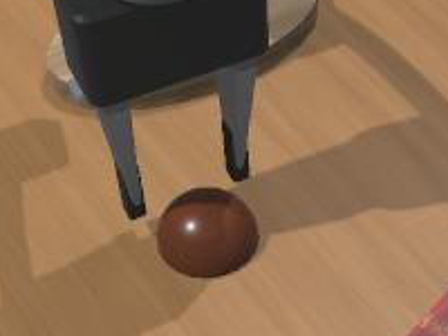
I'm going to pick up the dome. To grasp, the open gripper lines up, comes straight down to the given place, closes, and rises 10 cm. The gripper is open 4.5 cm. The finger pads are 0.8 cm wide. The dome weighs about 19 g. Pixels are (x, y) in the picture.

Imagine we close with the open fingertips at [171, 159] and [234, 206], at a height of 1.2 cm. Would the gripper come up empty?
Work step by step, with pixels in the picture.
Way in: a finger hits the dome at [228, 199].
Answer: Yes
